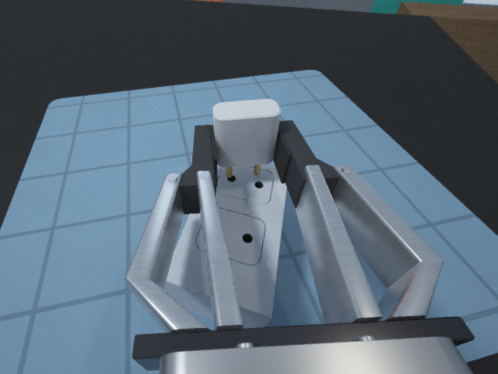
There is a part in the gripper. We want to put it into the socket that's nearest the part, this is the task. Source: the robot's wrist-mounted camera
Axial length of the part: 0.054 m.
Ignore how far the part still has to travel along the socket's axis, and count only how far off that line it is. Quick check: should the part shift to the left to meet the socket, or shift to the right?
It should shift to the right.
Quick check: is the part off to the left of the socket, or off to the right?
It's off to the left.
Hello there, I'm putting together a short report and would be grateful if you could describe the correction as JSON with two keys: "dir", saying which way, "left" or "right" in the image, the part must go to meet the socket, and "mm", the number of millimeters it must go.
{"dir": "right", "mm": 2}
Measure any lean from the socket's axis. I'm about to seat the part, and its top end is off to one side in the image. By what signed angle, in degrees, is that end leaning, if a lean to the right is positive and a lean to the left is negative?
-4°
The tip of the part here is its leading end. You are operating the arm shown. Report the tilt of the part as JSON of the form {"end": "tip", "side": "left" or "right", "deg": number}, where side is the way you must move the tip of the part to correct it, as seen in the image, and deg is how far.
{"end": "tip", "side": "left", "deg": 4}
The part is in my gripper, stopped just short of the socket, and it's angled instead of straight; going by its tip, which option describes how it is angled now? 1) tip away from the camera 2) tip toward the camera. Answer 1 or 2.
2
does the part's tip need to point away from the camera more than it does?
yes
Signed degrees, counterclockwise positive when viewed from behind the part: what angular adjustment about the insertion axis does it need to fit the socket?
-20
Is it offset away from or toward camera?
Away
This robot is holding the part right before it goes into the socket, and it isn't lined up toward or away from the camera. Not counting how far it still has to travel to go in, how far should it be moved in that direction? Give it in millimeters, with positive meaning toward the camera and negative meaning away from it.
+4 mm
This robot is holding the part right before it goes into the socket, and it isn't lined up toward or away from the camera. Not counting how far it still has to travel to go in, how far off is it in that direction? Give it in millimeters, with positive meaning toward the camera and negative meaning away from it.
-4 mm
